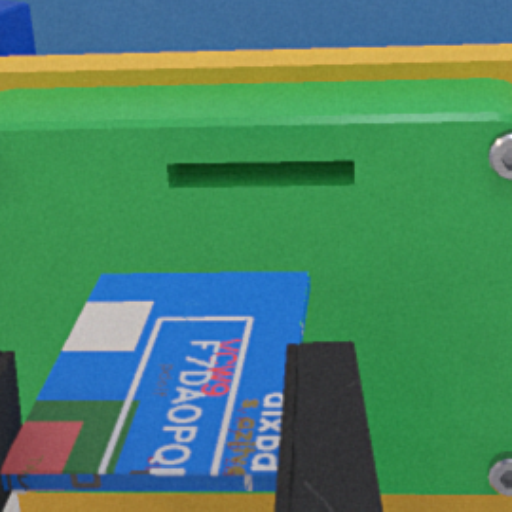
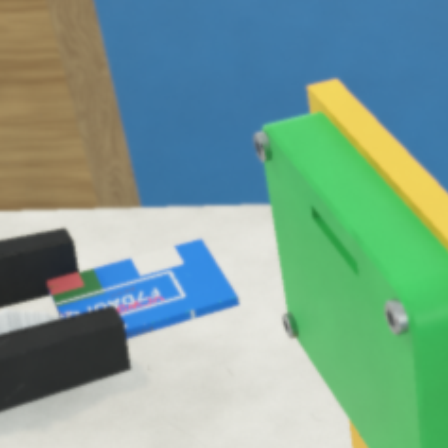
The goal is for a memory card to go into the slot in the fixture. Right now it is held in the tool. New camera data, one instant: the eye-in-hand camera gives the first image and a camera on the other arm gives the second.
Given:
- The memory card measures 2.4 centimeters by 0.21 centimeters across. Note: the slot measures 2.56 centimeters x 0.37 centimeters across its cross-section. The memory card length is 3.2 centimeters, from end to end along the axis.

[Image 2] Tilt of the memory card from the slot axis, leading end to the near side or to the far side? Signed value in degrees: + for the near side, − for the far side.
0
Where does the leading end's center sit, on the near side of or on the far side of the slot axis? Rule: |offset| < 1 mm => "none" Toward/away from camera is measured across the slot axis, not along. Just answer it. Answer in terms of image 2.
far side
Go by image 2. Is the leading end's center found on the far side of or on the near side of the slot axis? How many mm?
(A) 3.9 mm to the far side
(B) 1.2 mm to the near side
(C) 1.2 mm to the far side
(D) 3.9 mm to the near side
A
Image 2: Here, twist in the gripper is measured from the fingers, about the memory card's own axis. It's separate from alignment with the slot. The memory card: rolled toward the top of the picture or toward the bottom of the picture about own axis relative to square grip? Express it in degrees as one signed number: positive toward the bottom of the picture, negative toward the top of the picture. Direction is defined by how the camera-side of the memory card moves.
-1
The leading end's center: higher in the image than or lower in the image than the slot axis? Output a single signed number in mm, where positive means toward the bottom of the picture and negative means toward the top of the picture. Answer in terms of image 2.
-0.3
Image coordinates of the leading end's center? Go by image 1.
(205, 279)
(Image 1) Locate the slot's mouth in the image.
(260, 174)
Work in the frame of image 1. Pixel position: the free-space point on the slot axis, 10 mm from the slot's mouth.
(250, 209)
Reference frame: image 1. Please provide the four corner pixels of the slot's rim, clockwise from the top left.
(166, 163), (354, 160), (355, 185), (168, 188)
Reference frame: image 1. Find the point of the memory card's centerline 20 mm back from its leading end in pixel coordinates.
(168, 391)
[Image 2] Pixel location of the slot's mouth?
(333, 239)
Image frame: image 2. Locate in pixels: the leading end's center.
(220, 270)
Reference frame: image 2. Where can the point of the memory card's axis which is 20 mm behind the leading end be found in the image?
(122, 298)
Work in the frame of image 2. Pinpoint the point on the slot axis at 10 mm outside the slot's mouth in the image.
(288, 252)
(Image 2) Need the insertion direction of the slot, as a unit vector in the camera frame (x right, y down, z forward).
[0.88, -0.30, 0.37]
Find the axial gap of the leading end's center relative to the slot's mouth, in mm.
23.5
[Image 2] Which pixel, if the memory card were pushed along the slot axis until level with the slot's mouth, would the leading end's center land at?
(328, 239)
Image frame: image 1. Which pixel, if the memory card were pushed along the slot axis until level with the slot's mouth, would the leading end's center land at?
(236, 187)
